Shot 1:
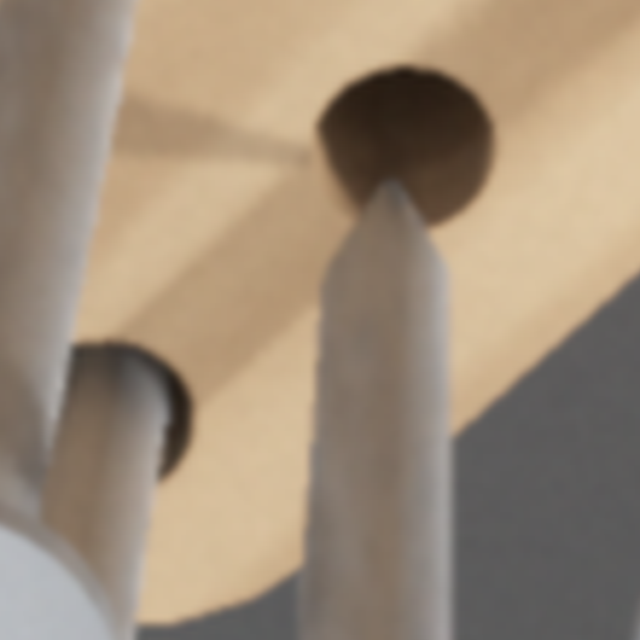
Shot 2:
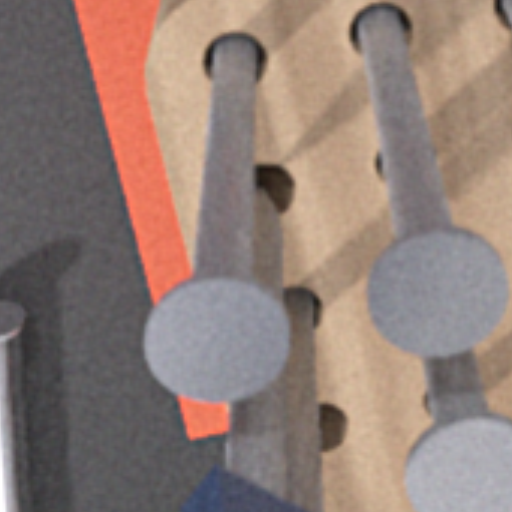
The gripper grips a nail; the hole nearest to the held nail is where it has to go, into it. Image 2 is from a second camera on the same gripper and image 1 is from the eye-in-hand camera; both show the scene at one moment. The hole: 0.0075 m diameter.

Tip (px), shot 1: (390, 187)
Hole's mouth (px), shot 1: (403, 149)
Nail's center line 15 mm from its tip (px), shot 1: (382, 402)
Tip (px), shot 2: (260, 189)
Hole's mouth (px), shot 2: (265, 190)
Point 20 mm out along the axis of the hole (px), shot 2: (264, 294)
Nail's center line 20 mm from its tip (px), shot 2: (258, 294)
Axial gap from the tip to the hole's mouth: 1 mm
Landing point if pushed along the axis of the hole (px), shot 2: (260, 183)
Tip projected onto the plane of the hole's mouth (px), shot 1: (390, 171)
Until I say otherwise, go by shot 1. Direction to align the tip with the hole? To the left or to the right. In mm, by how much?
0 mm
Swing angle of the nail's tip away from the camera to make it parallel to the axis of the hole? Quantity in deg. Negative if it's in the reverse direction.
0
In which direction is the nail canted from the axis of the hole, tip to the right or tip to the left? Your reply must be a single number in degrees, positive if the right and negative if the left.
0
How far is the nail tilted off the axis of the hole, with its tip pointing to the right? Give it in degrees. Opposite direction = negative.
0
